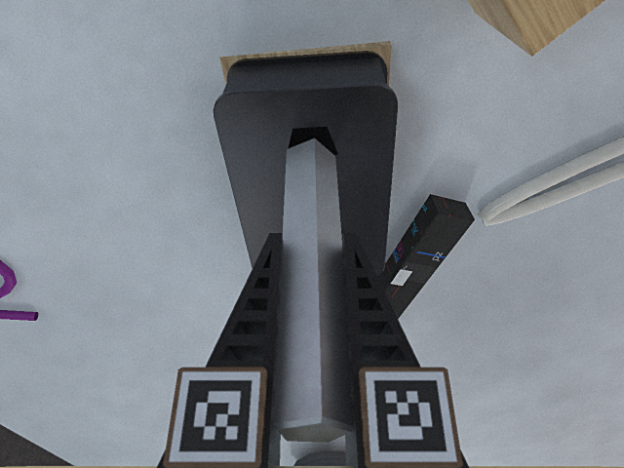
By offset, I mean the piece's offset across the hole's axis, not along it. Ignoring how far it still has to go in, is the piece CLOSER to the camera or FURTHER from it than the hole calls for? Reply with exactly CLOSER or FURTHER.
FURTHER

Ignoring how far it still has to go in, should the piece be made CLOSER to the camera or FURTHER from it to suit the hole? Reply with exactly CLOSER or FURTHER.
CLOSER

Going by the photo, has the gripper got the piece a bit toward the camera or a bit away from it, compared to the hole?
A bit away from the camera, 1.4 mm.

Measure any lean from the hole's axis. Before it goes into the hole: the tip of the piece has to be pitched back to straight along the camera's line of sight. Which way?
Away from the lens

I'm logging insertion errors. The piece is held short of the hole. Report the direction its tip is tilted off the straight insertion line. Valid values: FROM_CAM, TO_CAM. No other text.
TO_CAM

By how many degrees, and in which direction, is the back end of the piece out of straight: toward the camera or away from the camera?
6°, away from the camera

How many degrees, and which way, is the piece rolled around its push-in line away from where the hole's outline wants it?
22° counterclockwise.
